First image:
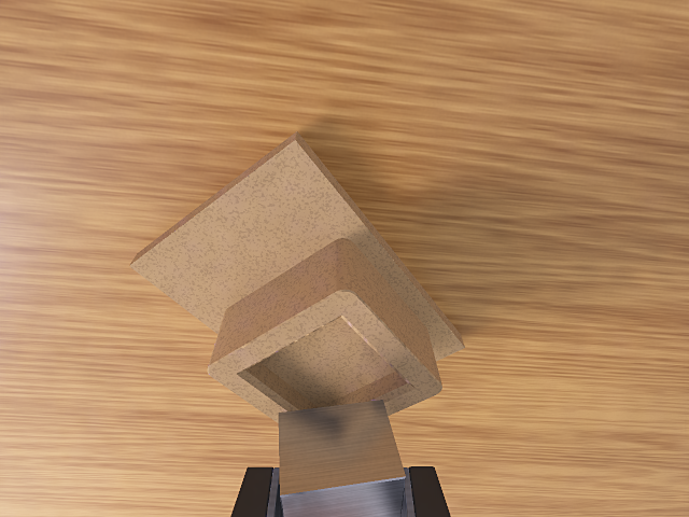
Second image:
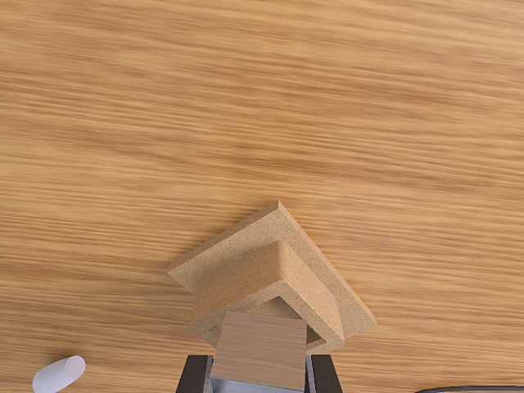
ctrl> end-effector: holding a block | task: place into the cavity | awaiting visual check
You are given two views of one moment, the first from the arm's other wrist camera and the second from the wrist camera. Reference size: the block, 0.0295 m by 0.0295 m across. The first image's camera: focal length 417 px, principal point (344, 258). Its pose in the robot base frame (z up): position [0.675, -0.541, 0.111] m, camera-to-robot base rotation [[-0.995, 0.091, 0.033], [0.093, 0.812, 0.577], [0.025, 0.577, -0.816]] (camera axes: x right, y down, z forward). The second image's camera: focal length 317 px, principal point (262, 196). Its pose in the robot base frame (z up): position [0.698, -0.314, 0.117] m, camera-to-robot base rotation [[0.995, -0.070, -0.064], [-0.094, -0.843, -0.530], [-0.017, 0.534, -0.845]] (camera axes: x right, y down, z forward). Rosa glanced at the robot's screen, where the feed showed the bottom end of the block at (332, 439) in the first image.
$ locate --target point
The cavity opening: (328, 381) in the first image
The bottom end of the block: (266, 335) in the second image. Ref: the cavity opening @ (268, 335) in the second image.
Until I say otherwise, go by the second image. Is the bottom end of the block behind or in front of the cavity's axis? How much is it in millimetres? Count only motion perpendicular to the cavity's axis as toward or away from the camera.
in front, 14.5 mm
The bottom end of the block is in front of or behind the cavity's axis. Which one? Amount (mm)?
in front, 14.5 mm
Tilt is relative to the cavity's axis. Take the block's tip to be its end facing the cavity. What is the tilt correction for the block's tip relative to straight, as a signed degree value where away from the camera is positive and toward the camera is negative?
+5.3°
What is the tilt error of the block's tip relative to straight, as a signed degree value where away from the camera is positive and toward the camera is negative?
-5.3°
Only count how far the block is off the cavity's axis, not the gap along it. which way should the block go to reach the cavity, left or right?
right
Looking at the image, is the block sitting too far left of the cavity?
Yes
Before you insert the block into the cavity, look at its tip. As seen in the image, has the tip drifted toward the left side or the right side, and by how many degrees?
The right side, 7.3 degrees
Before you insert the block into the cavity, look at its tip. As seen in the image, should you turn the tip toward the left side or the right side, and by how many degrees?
The left side, 7.3 degrees
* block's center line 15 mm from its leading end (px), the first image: (339, 488)
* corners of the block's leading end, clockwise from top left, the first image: (278, 411), (382, 398), (378, 463), (285, 476)
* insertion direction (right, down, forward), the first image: [-0.03, -0.58, 0.82]
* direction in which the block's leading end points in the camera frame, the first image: [-0.15, -0.49, 0.86]
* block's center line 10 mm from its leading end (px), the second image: (262, 361)
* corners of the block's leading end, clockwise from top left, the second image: (226, 309), (307, 319), (301, 359), (231, 349)
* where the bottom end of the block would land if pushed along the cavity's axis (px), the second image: (266, 314)
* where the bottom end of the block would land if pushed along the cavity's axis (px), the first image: (332, 410)
